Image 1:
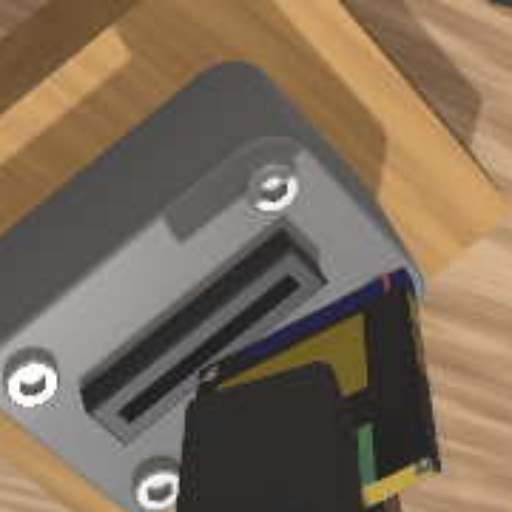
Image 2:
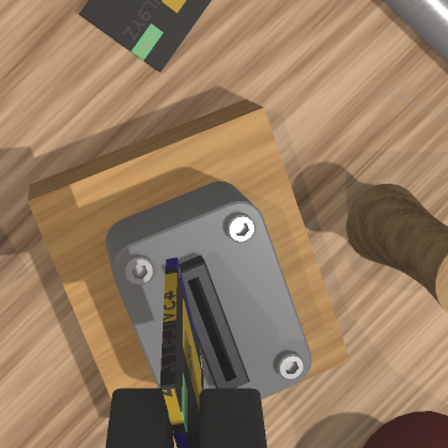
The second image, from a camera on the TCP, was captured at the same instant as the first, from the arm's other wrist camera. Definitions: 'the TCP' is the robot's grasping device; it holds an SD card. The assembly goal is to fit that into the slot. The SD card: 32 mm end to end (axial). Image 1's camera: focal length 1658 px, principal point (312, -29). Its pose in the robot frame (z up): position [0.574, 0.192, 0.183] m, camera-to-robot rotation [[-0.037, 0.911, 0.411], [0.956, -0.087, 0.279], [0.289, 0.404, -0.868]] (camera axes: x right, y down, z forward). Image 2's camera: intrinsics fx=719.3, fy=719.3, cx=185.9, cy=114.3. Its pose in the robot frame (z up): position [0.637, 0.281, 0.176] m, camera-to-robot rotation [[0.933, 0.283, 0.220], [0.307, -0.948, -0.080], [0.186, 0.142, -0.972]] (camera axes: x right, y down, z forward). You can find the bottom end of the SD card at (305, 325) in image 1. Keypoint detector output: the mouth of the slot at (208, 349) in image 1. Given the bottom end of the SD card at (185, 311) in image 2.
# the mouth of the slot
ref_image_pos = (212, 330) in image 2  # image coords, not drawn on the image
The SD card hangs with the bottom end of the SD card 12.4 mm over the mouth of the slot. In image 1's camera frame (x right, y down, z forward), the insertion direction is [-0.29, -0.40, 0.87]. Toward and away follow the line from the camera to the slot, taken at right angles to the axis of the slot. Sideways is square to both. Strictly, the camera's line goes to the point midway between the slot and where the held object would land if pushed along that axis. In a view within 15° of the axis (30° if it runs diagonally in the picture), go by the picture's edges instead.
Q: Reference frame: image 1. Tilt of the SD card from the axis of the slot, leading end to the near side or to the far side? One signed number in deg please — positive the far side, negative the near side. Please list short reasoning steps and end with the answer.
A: Leading end at (305, 325)
10 mm back along its center line: (306, 379)
If it were straight, that would be at (335, 386)
The difference has a component of 15.0 px to the near side
At about 7.93 px/mm, that's 15.0 / 7.93 = 1.9 mm
Its back end leans asin(1.9 / 10) = 11° that way, so its leading end points to the far side
So: 11
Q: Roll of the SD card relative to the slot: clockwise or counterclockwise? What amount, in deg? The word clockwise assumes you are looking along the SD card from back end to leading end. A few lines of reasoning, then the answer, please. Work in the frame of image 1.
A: Across its leading end, its midline runs from (204, 376) to (408, 272)
Matched to the slot, that would run from (212, 387) to (400, 261)
So it's rolled about 7° clockwise
So: Clockwise, 7°
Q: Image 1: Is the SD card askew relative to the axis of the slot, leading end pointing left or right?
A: Right
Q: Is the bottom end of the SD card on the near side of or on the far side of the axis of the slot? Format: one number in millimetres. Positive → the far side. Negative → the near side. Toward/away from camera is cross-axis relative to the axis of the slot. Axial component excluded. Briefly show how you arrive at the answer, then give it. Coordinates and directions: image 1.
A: Image 1: leading end at (305, 325), slot at (208, 349)
Image 2: leading end at (185, 311), slot at (212, 330)
Let g be the gap along the axis, d the offset away from image 1's camera, and s the offset to the right in image 1
s ≈ 10.3 mm
In image 1 it looks 1.5 mm out along the axis: 0.63 g + 0.77 d - 0.03 s = 1.5
In image 2 it looks -3.0 mm across the axis (right is positive): 0.92 d + 0.4 s = -3.0
Solving: g = 12.3 mm, d = -7.7 mm
So: -7.7
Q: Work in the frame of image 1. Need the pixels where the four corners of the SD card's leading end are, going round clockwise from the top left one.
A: (198, 369), (403, 264), (413, 280), (209, 384)
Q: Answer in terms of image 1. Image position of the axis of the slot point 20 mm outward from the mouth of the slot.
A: (255, 470)
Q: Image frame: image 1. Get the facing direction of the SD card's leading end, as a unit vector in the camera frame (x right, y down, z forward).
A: [-0.01, -0.32, 0.95]
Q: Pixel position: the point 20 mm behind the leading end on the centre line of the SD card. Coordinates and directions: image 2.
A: (184, 389)
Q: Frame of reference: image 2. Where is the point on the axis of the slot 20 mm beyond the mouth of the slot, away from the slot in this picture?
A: (237, 378)
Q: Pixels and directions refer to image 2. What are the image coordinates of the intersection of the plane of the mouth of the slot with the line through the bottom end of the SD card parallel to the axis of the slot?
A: (173, 286)
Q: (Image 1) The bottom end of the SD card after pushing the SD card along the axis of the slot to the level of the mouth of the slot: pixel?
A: (272, 257)
